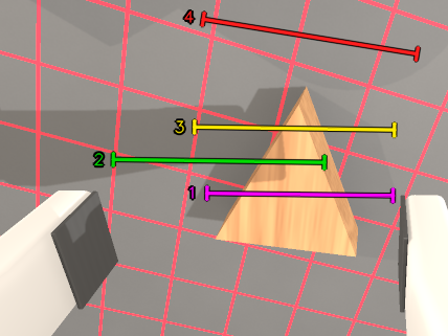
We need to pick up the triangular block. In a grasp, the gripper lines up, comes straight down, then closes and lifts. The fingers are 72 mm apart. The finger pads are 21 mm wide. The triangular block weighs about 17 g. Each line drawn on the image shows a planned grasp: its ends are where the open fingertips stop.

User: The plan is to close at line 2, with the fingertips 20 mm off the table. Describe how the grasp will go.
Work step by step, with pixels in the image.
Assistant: Open fingertips: (113, 159) and (324, 162)
Way in: clear.
Between the pads: nothing. They close 2 mm short of it.
Answer: The fingers miss it, and close on air.
